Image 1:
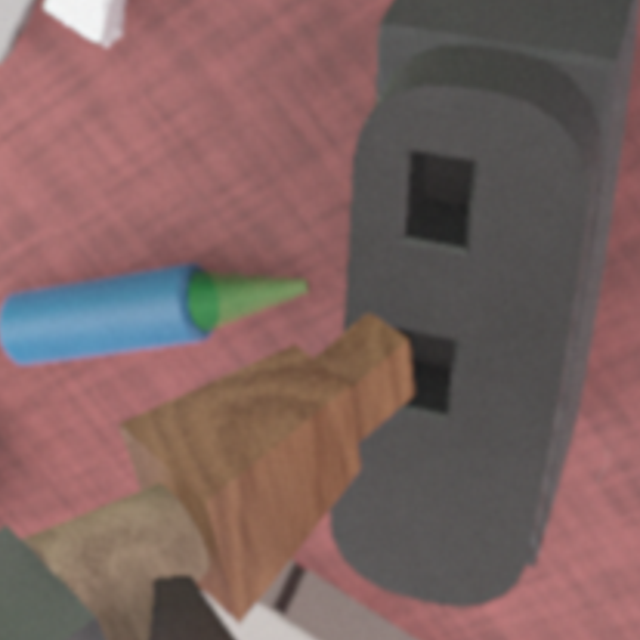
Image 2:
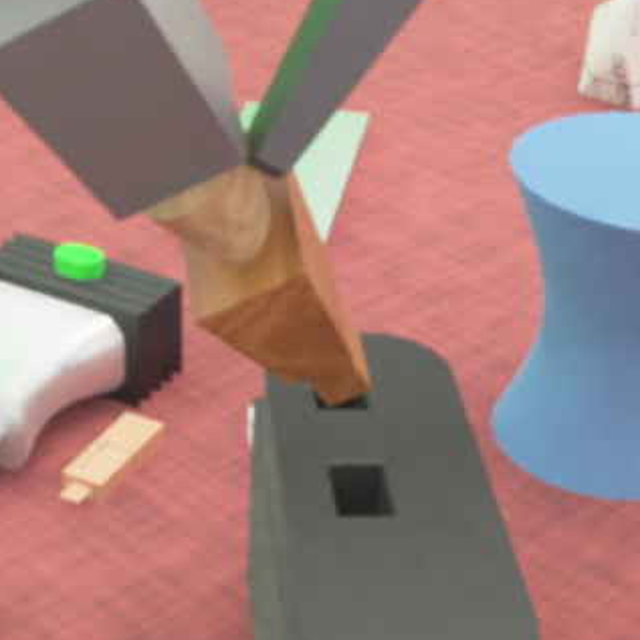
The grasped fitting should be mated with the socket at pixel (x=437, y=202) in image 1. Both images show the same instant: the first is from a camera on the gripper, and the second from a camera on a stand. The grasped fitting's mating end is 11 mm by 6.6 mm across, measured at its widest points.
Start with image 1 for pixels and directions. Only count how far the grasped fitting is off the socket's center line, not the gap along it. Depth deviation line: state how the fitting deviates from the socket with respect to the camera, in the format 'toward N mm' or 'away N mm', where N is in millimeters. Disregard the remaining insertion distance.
away 15 mm
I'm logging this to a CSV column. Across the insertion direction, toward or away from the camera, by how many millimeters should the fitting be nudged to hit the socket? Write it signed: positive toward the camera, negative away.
15
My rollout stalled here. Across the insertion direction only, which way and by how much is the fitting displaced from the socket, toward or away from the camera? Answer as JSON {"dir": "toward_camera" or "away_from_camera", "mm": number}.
{"dir": "away_from_camera", "mm": 15}
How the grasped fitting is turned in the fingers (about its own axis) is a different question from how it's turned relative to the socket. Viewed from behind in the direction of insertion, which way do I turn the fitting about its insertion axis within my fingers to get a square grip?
Clockwise
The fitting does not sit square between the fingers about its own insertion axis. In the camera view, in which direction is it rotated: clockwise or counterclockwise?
Counterclockwise
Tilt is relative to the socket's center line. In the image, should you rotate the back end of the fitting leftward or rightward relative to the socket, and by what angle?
Rightward, 23°
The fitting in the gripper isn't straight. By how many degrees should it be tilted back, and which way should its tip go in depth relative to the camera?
26°, tip away from the camera
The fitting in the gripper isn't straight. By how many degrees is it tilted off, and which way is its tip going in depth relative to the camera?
26°, tip toward the camera
